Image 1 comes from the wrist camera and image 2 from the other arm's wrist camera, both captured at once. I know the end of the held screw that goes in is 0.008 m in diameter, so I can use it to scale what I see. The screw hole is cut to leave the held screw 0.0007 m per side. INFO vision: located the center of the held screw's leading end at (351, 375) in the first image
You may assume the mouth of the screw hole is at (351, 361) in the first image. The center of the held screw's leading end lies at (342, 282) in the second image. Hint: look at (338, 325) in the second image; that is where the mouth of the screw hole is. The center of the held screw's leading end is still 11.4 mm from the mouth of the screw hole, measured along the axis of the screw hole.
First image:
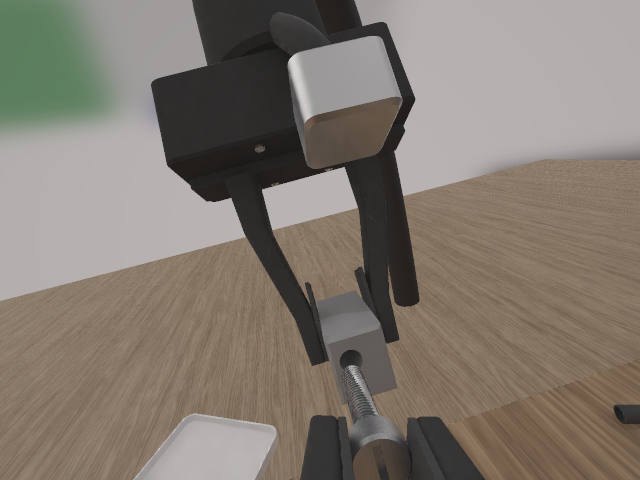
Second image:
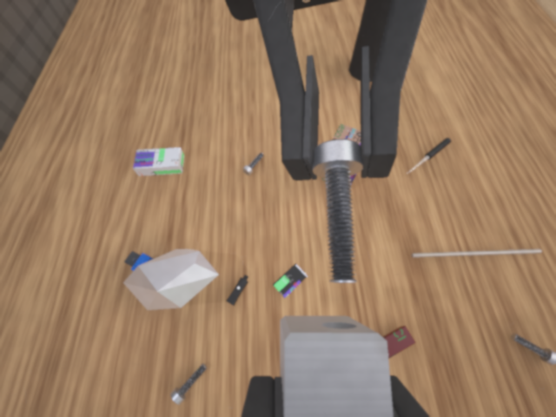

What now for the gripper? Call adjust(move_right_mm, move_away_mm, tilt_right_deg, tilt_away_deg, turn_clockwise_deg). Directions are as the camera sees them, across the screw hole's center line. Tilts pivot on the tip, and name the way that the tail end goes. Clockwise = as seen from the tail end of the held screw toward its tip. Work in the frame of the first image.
adjust(1.5, 0.8, 0, 0, 0)

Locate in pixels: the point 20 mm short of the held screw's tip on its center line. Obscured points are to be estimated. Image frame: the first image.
(363, 409)

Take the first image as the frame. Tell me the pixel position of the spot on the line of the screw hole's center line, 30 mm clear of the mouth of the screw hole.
(367, 407)

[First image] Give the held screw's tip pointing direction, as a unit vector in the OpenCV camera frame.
[-0.06, -0.07, 1.00]

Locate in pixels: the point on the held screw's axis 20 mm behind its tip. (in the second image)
(339, 213)

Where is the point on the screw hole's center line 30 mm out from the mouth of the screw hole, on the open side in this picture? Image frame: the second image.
(334, 218)

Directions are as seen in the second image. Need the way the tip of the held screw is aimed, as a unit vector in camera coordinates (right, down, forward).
[-0.01, 0.97, -0.24]

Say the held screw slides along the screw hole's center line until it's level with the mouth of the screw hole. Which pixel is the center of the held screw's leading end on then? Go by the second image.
(345, 325)

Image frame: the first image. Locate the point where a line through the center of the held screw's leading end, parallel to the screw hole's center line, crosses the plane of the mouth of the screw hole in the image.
(347, 360)

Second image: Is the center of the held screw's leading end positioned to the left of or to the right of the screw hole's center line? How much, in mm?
1.6 mm right
